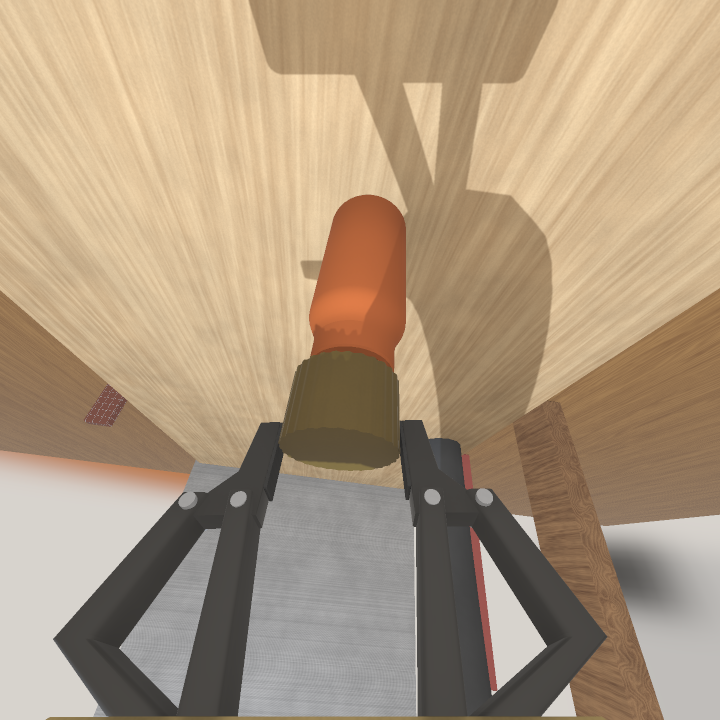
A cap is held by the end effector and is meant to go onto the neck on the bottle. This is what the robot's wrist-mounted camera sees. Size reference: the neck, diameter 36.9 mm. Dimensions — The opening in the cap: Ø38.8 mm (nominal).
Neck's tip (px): (351, 371)
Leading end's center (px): (346, 383)
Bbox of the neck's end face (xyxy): [310, 346, 392, 391]
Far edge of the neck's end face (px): (348, 390)
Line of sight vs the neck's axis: 58 degrees
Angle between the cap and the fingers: 15 degrees
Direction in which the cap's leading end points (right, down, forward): [0.06, -0.80, 0.60]
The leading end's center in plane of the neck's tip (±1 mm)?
No
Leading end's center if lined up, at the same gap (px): (349, 382)
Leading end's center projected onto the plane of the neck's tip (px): (348, 371)
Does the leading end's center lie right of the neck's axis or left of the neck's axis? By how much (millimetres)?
Left, 1.2 mm
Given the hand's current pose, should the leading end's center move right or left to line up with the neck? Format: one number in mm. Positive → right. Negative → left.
1.2
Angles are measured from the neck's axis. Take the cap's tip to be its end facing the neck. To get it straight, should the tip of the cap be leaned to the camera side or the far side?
Lean it 2° to the camera side.
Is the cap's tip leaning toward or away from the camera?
It's leaning away from the camera.
